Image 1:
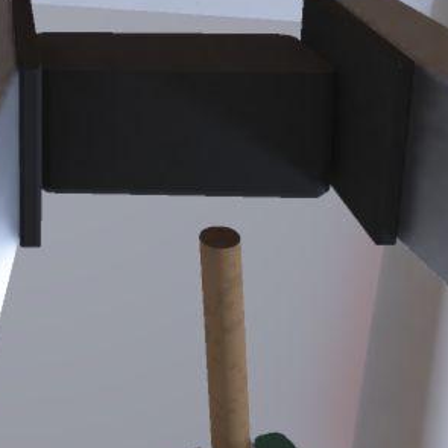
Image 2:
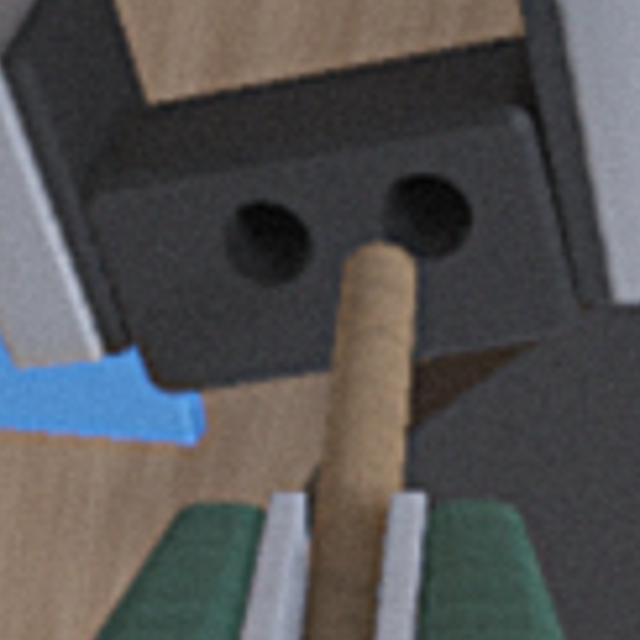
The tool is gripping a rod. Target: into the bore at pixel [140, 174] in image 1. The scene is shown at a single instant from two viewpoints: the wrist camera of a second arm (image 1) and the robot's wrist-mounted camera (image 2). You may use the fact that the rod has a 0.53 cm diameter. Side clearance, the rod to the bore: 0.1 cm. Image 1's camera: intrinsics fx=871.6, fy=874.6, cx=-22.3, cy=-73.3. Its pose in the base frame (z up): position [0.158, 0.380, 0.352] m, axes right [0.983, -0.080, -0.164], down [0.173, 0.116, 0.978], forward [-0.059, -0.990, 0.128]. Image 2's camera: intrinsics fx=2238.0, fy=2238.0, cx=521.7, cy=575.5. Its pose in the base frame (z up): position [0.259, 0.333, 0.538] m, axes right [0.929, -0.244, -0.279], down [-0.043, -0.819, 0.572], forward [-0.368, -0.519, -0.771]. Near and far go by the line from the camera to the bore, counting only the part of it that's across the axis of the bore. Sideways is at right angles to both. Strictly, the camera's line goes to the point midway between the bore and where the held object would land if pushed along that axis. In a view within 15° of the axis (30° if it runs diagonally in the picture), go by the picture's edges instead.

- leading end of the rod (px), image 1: (219, 237)
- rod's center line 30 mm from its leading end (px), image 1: (230, 430)
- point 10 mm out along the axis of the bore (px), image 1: (139, 247)
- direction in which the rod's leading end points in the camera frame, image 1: [-0.11, -0.97, -0.21]
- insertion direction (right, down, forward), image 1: [-0.01, -0.99, -0.12]
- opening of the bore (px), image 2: (267, 243)
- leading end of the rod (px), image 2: (379, 275)
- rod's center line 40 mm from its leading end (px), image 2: (346, 626)
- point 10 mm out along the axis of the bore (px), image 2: (238, 302)
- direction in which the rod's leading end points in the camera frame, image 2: [0.00, -0.63, 0.78]
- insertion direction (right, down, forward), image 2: [0.12, -0.56, 0.82]
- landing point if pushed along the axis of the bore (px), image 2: (398, 226)
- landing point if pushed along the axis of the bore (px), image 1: (221, 175)
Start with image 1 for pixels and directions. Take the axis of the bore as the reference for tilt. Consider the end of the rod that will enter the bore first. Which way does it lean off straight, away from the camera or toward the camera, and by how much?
Toward the camera, 7°
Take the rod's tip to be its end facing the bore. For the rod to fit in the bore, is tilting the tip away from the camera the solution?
Yes
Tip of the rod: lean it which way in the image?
Right
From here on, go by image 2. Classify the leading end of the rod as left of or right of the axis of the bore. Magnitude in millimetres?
right, 8.7 mm
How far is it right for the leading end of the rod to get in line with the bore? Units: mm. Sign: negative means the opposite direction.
-8.7
